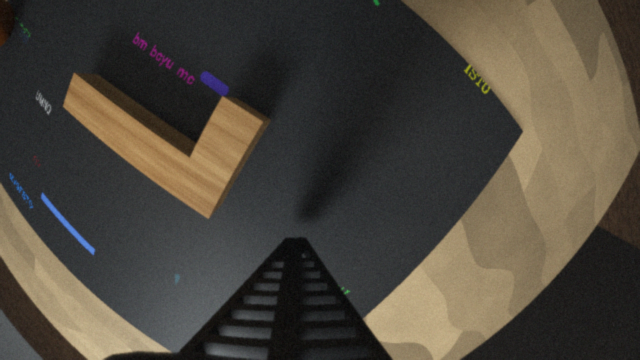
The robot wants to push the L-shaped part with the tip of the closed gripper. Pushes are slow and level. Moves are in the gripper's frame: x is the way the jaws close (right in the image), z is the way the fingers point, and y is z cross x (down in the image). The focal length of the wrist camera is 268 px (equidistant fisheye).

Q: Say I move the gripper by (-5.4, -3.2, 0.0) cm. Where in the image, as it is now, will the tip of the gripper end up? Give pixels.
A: (185, 182)

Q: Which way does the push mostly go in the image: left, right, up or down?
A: left

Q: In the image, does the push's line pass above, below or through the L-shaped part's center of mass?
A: Below it

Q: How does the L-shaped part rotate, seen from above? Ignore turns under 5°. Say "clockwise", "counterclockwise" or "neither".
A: clockwise
